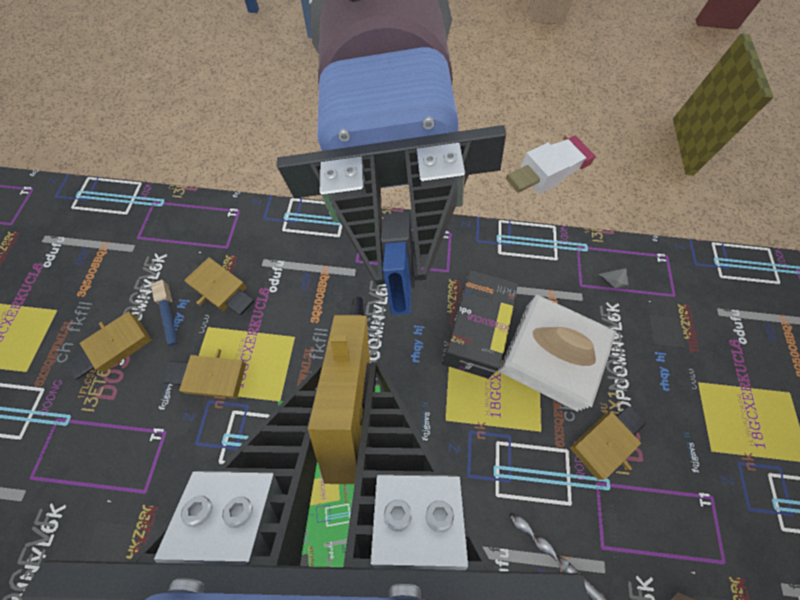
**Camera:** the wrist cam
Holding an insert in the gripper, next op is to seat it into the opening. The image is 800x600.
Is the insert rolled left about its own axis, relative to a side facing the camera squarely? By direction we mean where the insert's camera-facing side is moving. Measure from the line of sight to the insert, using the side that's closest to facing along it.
yes
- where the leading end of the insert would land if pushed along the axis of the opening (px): [360, 307]
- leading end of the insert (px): [359, 313]
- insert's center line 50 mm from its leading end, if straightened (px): [337, 448]
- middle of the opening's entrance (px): [397, 293]
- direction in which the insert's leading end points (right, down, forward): [0.02, -0.64, 0.77]
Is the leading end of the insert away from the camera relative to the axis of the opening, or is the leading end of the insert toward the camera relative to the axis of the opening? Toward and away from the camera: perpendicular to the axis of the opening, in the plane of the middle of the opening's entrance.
away
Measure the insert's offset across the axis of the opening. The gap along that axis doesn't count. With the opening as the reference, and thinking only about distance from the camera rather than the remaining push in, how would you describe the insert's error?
Further from the camera than the target
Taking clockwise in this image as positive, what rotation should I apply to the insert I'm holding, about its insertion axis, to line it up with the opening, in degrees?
-6°
